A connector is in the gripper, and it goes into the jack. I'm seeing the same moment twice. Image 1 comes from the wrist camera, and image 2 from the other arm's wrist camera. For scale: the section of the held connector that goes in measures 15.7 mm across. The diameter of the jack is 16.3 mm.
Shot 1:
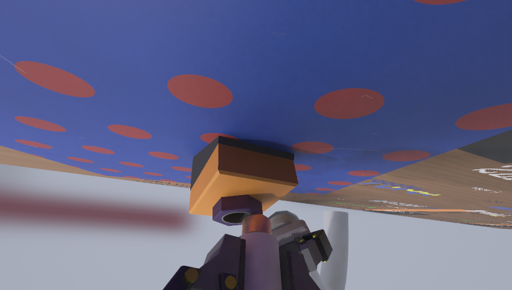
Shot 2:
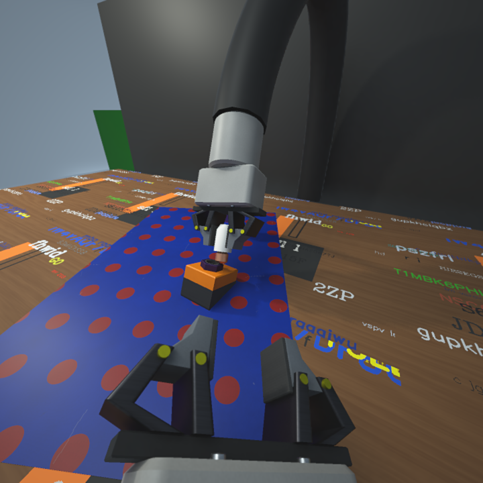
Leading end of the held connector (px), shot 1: x=256, y=218
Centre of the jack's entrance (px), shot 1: x=237, y=218
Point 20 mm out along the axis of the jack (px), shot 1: x=239, y=256
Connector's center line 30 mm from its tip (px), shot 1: x=256, y=276
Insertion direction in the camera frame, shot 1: [-0.09, -0.80, 0.60]
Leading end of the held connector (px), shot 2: x=221, y=262
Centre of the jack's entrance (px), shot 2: x=212, y=262
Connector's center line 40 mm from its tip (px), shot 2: x=225, y=230
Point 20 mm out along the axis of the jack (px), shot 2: x=215, y=246
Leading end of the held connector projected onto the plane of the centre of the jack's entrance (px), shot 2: x=220, y=263
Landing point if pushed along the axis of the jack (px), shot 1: x=256, y=216
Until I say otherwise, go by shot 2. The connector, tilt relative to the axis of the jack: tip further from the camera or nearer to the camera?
Nearer
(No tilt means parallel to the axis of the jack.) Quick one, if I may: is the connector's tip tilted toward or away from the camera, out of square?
Toward
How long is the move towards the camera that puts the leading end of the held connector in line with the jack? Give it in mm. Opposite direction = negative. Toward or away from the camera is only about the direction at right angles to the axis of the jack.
-1.1
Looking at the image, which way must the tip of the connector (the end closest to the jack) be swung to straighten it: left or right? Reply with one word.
left
